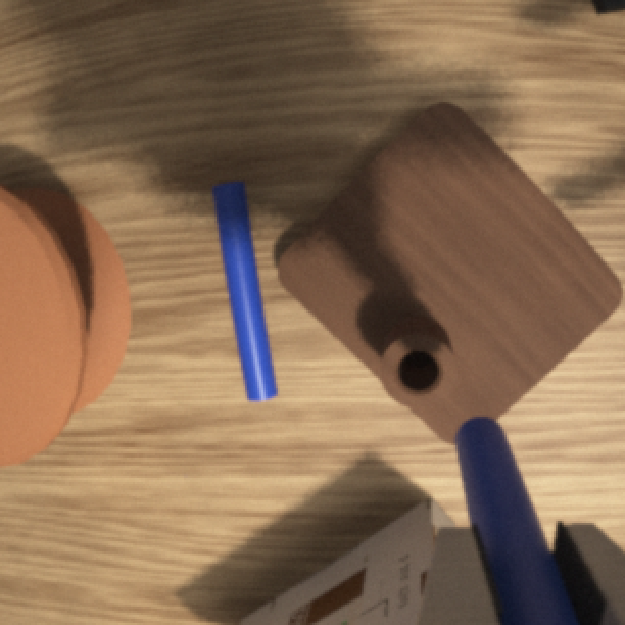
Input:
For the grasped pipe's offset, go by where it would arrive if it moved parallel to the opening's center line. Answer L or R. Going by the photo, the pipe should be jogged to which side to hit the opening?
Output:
L

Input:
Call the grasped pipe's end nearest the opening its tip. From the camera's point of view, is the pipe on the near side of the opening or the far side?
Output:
The far side.

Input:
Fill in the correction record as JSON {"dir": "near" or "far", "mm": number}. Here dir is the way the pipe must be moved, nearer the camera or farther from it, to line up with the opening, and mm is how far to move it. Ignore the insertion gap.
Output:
{"dir": "near", "mm": 6}
